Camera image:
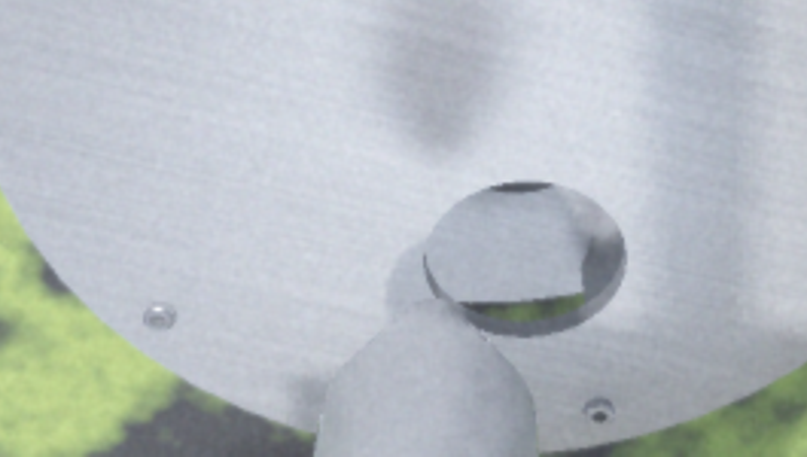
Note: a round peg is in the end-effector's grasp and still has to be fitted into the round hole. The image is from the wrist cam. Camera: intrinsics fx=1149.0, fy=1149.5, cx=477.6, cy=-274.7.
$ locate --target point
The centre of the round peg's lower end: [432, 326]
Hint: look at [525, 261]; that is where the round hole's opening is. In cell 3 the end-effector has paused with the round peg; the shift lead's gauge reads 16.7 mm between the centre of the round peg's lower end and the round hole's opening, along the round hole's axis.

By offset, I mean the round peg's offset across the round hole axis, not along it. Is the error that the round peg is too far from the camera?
No
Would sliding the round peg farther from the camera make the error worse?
No
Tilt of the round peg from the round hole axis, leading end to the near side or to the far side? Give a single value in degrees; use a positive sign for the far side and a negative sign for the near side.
8
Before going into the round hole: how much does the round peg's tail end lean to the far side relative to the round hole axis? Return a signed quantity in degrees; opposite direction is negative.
-8
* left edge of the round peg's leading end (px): [399, 326]
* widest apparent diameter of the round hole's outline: 203 px
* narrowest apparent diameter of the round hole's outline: 155 px
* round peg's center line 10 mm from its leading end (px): [429, 388]
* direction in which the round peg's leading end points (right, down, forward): [-0.01, -0.23, 0.97]
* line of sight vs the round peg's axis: 41°
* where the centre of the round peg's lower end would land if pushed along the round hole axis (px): [435, 226]
